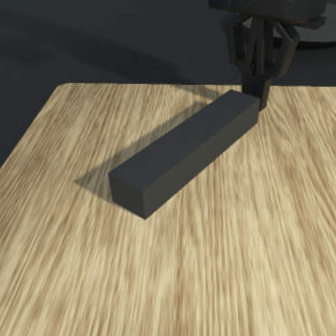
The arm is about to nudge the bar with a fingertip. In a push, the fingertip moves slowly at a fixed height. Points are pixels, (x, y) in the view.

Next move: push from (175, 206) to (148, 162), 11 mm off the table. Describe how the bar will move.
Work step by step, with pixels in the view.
In the view, it goes mostly up.
The center of mass is at (195, 143).
The push's line passes left of the center of mass.
Pushing up, left of the center of mass, turns it clockwise.
Answer: It slides, and turns clockwise by about 25° (seen from above).
